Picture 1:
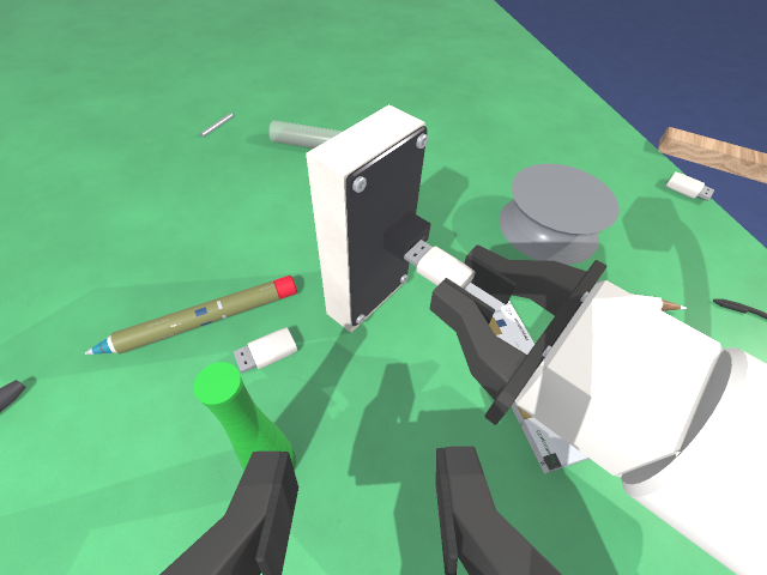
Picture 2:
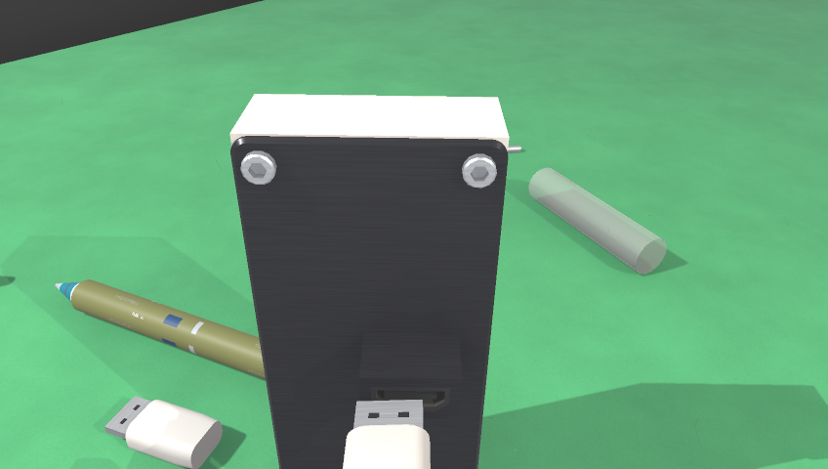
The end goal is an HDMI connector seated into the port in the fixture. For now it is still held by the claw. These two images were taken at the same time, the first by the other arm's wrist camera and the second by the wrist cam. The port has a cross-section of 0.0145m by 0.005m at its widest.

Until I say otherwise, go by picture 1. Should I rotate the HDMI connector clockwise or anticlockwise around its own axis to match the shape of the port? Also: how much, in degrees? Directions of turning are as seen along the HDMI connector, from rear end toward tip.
clockwise, 4°
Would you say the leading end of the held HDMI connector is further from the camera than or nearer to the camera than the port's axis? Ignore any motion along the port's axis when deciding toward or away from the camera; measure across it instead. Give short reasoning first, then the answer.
Picture 1: tip at [412, 249], port at [417, 242]
Picture 2: tip at [390, 406], port at [410, 399]
Let g be the gap along the axis, d the offset away from picture 1's camera, and s the offset downward in picture 1
s ≈ 4.7 mm
In picture 1 it looks -0.2 mm out along the axis: 0.93 g + 0.36 d = -0.2
In picture 2 it looks -4.3 mm across the axis (right is positive): 0.63 d - 0.78 s = -4.3
Solving: g = 0.2 mm, d = -1.0 mm
Final answer: nearer
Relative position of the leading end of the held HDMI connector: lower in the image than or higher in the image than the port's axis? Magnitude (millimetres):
lower, 4.7 mm
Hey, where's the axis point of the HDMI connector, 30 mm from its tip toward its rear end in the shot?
[459, 280]
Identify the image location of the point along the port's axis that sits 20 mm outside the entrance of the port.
[448, 262]
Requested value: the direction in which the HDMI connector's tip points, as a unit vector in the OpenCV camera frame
[-0.76, -0.54, 0.37]
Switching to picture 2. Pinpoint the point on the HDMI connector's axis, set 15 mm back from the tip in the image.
[387, 465]
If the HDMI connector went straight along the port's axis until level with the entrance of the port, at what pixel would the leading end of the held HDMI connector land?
[390, 406]
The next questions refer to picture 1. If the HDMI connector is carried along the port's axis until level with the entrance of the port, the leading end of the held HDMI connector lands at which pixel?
[411, 249]
